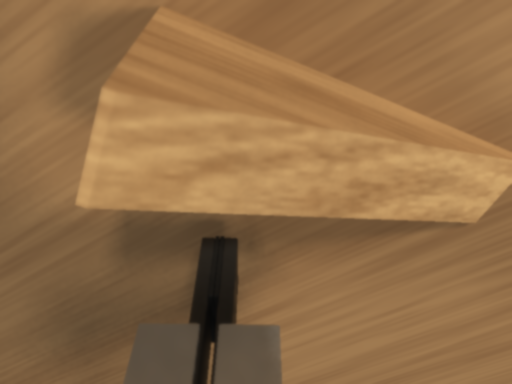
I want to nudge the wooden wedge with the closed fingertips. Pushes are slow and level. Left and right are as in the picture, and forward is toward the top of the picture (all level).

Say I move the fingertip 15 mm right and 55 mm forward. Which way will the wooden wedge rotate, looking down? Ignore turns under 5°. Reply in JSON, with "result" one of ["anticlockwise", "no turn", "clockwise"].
{"result": "clockwise"}

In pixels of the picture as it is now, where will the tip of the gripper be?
[274, 91]

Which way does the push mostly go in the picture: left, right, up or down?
up

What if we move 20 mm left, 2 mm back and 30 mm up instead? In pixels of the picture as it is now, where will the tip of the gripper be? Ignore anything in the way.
[134, 347]

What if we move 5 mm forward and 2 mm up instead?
[219, 251]

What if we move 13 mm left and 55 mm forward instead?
[155, 90]
